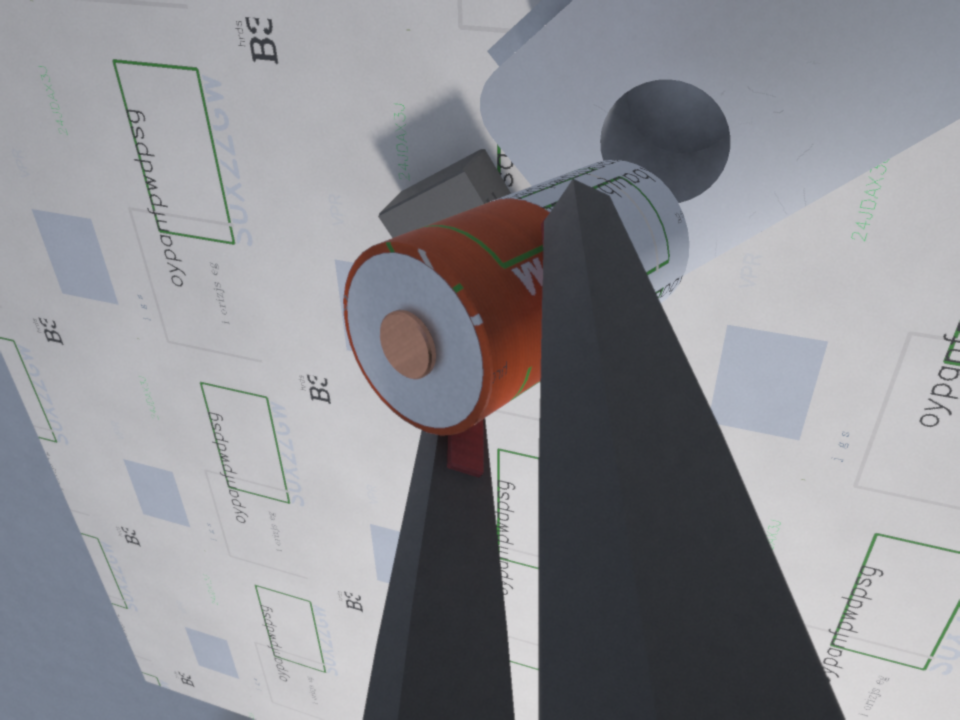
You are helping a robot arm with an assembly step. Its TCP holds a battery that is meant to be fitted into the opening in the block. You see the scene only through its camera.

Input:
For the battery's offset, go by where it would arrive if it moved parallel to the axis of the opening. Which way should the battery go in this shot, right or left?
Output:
It should go right.
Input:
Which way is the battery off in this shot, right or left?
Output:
It's off to the left.
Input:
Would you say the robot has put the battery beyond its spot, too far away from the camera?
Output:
No
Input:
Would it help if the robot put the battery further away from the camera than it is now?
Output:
Yes
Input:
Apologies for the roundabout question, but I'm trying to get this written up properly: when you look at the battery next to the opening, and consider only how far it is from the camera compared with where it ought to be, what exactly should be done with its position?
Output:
Move it farther from the camera
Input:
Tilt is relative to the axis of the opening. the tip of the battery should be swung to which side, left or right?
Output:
left
